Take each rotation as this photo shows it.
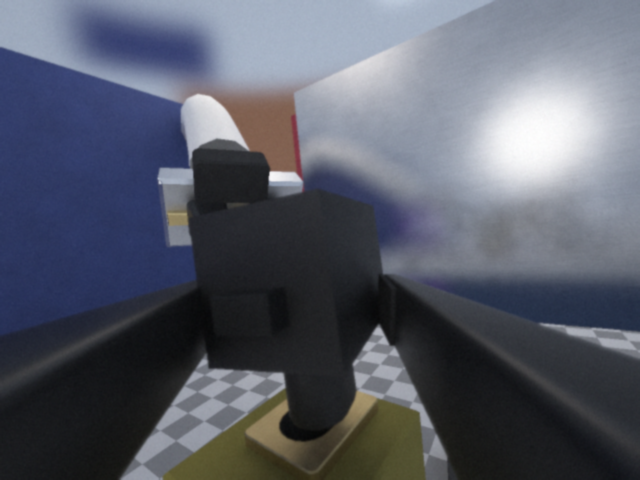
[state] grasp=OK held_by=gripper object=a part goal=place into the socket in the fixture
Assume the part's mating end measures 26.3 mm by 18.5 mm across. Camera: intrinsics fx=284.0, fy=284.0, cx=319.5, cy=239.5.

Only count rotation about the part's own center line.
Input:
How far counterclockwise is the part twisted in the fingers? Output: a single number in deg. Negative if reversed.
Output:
-23
